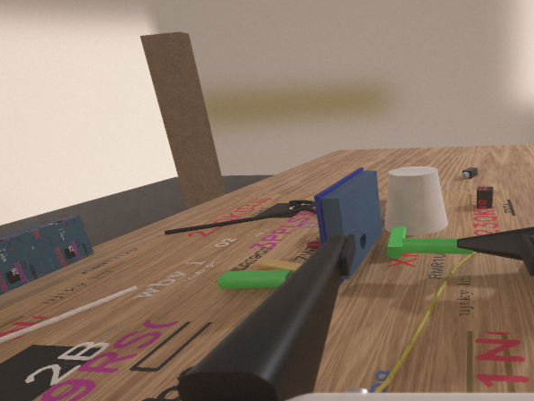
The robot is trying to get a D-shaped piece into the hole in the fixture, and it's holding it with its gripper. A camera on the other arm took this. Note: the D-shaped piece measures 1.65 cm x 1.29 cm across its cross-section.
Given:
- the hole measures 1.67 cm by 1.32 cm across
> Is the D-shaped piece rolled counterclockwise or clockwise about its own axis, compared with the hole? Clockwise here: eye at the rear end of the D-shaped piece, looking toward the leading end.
clockwise
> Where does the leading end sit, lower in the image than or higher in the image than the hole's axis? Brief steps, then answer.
Leading end at [403, 243], hole at [363, 240]
Gap along the axis ≈ 39.4 mm
Pushed straight in, it lands at [360, 243]
Its miss has a component of 2.7 px down in the image
Scale that way ≈ 1.11 px/mm
Offset = 2.7 / 1.11 = 2.4 mm
=> lower
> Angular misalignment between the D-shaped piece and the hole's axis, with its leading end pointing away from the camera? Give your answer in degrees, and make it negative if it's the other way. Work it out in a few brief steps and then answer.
If it were straight, the D-shaped piece would be seen about 78° from end-on
It's seen about 78° from end-on
Its rear end leans 78 - 78 = 0°
=> 0
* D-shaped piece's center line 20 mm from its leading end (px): [426, 244]
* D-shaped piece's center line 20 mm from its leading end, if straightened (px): [426, 244]
